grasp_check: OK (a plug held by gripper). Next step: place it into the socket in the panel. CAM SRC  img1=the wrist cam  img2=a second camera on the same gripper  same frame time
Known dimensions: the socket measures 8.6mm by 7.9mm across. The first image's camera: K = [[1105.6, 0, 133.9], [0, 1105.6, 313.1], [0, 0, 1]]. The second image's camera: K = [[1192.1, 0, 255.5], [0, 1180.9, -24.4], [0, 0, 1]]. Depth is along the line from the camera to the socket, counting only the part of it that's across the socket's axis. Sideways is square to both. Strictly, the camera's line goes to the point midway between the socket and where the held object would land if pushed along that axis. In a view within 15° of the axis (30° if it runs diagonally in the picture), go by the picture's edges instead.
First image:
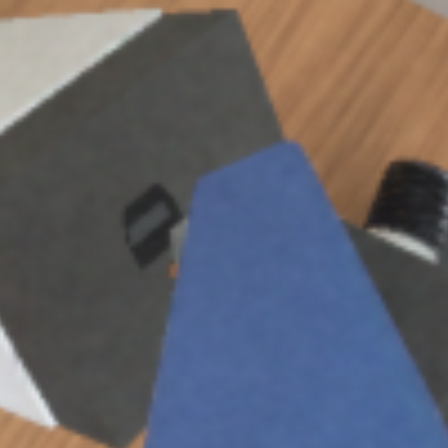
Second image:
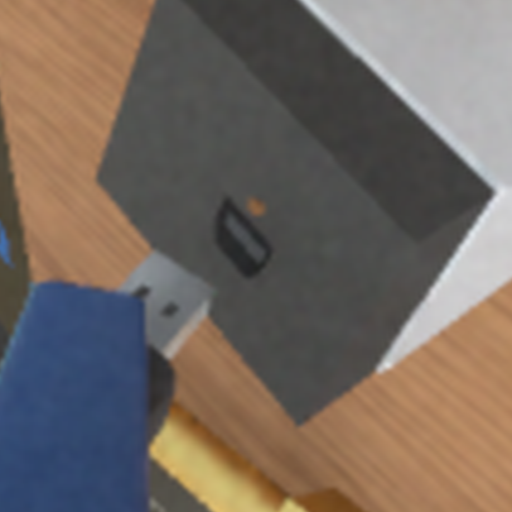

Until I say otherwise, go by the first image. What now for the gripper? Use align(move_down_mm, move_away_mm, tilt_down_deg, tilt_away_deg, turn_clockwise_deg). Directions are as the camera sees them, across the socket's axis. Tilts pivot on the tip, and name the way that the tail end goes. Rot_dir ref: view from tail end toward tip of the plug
align(-0.9, 1.1, -11, 13, 6)
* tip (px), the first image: (203, 240)
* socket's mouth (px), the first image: (152, 223)
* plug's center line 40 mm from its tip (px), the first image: (432, 380)
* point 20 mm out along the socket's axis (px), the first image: (275, 243)
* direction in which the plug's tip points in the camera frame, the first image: [-0.40, -0.34, 0.85]
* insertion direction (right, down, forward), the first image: [-0.62, -0.16, 0.76]
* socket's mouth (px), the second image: (239, 241)
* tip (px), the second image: (179, 288)
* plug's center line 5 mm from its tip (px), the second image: (153, 318)
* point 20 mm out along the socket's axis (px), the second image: (101, 318)
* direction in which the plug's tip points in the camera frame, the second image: [0.50, -0.43, 0.75]
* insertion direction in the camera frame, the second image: [0.72, -0.26, 0.65]
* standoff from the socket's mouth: 10.3 mm
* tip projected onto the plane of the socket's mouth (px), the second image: (247, 250)
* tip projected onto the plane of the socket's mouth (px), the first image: (144, 230)
